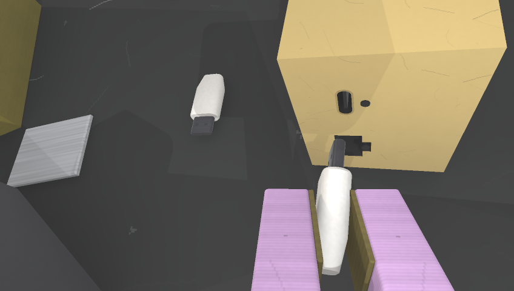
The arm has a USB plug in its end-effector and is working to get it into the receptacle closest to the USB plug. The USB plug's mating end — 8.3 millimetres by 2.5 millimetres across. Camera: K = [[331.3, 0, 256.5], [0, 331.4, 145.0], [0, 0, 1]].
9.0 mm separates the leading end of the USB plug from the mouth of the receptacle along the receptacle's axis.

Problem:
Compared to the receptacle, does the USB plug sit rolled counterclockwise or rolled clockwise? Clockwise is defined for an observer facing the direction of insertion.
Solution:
clockwise

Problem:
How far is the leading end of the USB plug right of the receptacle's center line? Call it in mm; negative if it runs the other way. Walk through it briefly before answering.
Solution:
Tip at [337, 146], receptacle at [344, 102]
Gap along the axis ≈ 9.0 mm
Pushed straight in, it lands at [340, 112]
Its miss has a component of 3.8 px left
Scale that way ≈ 4.61 px/mm
Offset = 3.8 / 4.61 = 0.8 mm
Answer: -0.8

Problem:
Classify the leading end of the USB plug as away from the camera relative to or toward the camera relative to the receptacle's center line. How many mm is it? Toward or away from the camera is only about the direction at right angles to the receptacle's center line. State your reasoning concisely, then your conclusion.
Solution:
Tip at [337, 146], receptacle at [344, 102]
Gap along the axis ≈ 9.0 mm
Pushed straight in, it lands at [340, 112]
Its miss has a component of 9.3 px away from the camera
Scale that way ≈ 2.48 px/mm
Offset = 9.3 / 2.48 = 3.8 mm
Answer: away, 3.8 mm

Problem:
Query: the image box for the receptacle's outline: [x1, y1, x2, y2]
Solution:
[337, 91, 352, 113]

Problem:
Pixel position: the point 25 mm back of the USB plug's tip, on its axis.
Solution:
[326, 266]

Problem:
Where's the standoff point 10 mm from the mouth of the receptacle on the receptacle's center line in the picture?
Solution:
[341, 143]

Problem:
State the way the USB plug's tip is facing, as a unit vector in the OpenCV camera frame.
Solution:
[0.18, -0.89, 0.42]
